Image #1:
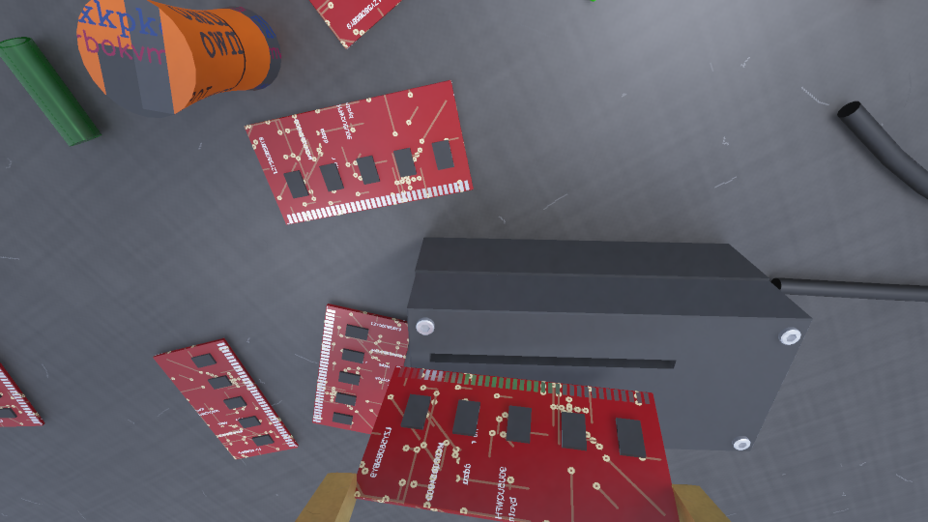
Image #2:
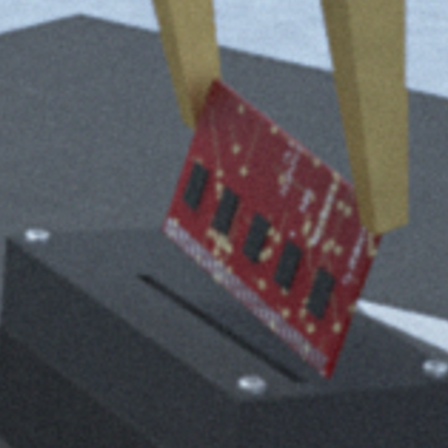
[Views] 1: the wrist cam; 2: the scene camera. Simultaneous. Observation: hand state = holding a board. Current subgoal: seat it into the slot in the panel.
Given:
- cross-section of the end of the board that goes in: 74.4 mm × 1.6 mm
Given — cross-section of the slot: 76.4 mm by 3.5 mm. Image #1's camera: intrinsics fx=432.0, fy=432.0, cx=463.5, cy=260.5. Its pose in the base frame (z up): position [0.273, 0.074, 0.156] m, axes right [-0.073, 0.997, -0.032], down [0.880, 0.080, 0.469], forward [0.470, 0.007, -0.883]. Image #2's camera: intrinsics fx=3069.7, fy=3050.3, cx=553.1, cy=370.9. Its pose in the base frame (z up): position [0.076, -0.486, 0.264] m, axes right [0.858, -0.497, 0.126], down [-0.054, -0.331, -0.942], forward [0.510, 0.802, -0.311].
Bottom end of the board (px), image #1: (518, 379)
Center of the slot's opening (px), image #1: (551, 361)
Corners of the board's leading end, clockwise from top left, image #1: (400, 365), (646, 391), (645, 395), (401, 369)
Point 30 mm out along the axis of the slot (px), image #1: (569, 441)
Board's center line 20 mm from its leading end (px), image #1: (512, 444)
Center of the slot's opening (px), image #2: (218, 326)
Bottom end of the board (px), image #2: (242, 301)
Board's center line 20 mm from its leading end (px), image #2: (271, 219)
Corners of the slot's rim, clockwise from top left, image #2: (134, 275), (148, 274), (308, 382), (294, 383)
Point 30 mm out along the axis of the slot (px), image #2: (230, 198)
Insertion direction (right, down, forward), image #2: [-0.13, 0.94, 0.31]
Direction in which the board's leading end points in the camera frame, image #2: [-0.34, 0.89, 0.31]
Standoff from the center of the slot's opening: 10 mm
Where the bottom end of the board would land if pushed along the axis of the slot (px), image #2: (238, 343)
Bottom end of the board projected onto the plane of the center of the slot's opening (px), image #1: (515, 358)

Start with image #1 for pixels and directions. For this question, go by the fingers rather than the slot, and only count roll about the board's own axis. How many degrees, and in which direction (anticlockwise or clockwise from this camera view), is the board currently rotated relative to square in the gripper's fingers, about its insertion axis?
3°, anticlockwise

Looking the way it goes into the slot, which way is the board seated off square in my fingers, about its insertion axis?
Counterclockwise

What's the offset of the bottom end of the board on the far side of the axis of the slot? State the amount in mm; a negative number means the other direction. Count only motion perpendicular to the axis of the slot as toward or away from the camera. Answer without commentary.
-3

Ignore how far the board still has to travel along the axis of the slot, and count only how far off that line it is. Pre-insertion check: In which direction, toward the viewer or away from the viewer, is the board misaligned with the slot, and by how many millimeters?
Toward the viewer, 3 mm

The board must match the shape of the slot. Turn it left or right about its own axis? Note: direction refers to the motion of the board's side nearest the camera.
Right

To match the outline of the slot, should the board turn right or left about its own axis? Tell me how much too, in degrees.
2 degrees right

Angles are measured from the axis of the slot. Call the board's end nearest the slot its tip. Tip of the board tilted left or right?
Right

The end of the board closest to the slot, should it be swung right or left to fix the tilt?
It should be swung left.

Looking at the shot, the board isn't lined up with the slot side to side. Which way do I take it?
Right

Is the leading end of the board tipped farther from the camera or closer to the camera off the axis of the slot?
Closer
